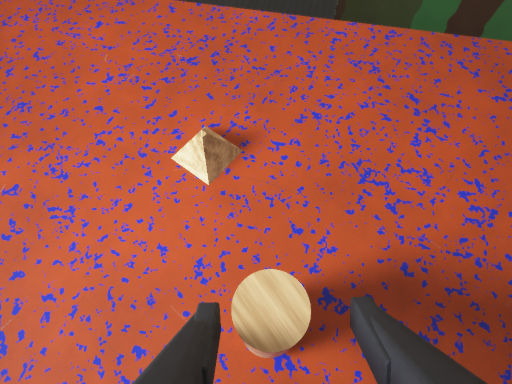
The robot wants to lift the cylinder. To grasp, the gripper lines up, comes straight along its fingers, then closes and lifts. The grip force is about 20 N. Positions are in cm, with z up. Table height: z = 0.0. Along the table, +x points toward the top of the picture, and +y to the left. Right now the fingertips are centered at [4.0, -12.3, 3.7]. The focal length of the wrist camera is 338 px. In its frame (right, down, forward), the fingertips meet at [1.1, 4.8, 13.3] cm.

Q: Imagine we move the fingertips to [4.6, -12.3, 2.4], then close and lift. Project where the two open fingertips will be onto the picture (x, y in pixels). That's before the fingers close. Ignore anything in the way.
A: [222, 307] and [338, 302]

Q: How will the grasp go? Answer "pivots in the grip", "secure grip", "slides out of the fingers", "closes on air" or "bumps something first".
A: secure grip
